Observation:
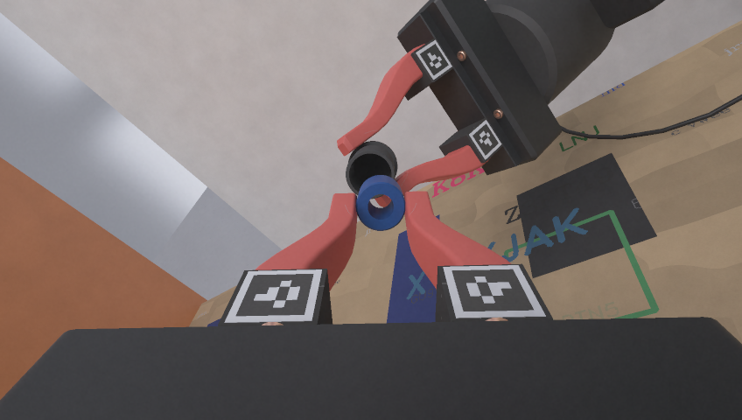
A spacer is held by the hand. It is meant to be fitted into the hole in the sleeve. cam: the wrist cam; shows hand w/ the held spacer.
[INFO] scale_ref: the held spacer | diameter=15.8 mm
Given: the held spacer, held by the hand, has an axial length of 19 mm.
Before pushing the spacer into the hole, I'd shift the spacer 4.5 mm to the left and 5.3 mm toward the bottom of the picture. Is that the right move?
No. That move goes the wrong way. Move the spacer 4.5 mm to the left and 5.3 mm toward the top of the picture. Then guide it straight in.
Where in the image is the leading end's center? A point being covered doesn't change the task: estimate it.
(380, 196)
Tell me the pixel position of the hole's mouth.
(370, 174)
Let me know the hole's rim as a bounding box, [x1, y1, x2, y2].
[349, 153, 391, 195]
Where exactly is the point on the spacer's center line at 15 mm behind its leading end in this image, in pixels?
(380, 204)
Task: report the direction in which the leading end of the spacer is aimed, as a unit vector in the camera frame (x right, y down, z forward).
[0.02, -0.20, 0.98]
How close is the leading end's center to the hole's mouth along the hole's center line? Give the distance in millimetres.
Can't tell exactly when looking along the axis: about 4 to 22 mm. A look from the side would help.
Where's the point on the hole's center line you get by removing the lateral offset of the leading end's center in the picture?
(368, 182)
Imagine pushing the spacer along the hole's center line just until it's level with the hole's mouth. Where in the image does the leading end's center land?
(381, 188)
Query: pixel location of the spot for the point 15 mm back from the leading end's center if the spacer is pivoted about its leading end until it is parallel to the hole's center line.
(379, 206)
